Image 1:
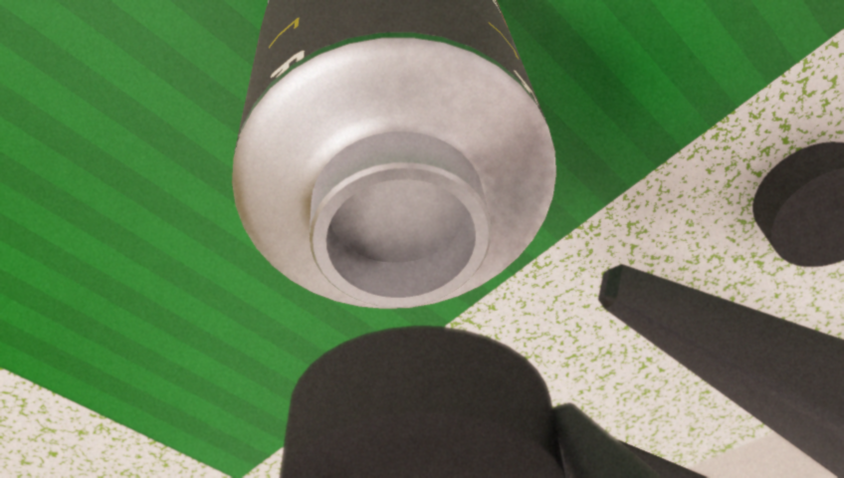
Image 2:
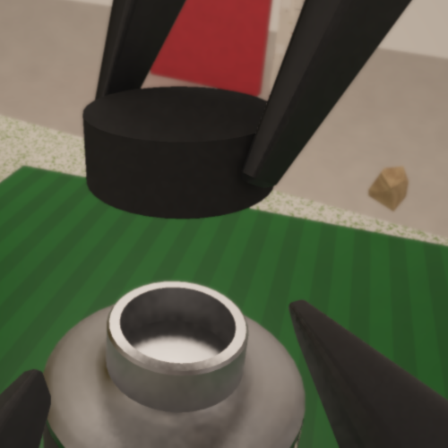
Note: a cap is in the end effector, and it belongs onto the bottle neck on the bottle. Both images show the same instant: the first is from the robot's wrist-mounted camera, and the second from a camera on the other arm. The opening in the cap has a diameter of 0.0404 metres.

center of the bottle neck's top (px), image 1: (401, 242)
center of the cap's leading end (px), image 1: (420, 416)
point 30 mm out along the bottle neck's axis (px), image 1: (410, 341)
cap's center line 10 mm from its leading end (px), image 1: (421, 465)
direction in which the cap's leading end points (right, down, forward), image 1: [-0.02, -0.63, 0.78]
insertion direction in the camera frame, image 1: [-0.08, -0.61, 0.79]
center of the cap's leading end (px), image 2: (180, 177)
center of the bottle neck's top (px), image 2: (177, 321)
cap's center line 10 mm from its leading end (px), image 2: (180, 138)
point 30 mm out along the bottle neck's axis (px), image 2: (184, 228)
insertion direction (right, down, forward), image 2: [-0.05, 0.90, 0.43]
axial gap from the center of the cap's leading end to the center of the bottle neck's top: 45 mm
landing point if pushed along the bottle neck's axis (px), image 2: (170, 326)
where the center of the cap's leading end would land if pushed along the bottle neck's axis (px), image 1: (405, 252)
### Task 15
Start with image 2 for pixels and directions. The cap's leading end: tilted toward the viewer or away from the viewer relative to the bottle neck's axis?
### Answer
toward
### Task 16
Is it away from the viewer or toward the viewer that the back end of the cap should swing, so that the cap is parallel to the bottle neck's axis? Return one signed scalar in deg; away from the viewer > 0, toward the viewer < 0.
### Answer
-2.4
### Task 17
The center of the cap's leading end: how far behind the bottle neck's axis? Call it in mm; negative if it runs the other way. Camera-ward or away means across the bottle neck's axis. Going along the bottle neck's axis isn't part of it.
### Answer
-2
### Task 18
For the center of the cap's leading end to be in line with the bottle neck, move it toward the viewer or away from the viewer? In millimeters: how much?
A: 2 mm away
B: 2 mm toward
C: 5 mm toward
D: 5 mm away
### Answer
A
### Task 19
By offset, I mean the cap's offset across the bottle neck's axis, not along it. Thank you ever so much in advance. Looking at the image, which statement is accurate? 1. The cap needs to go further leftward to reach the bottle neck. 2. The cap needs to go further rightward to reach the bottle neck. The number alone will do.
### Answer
2
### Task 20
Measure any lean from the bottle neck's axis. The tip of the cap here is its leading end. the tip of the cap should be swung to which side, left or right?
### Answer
left
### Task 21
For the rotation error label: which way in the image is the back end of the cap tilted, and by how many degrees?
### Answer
Left, 3.1°
